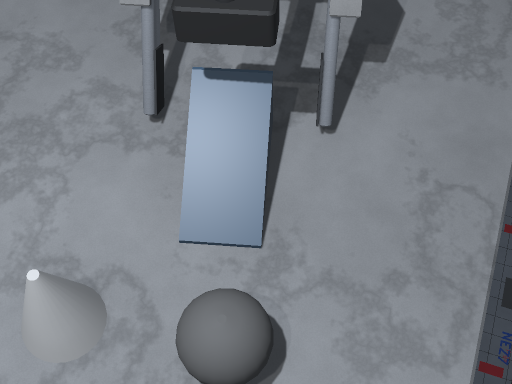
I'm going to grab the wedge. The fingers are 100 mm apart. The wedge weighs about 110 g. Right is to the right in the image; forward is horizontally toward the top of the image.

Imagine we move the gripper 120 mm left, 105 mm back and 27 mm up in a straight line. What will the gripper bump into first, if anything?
The wedge
